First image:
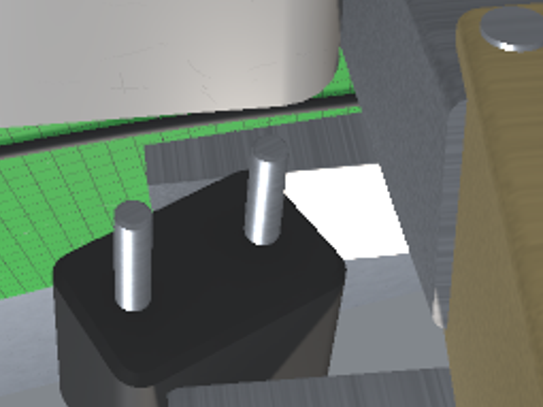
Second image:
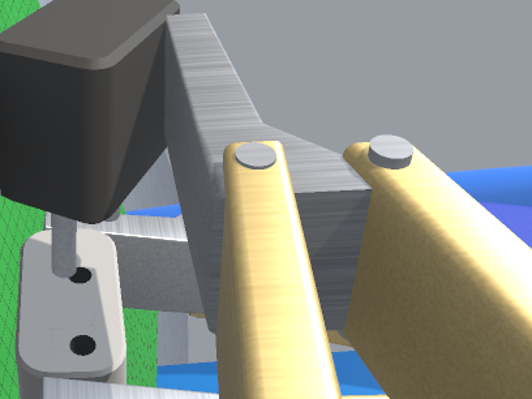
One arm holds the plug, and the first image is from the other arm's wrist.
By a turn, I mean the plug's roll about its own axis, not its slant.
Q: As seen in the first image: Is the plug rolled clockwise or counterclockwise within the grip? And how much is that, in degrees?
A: Counterclockwise, 28°
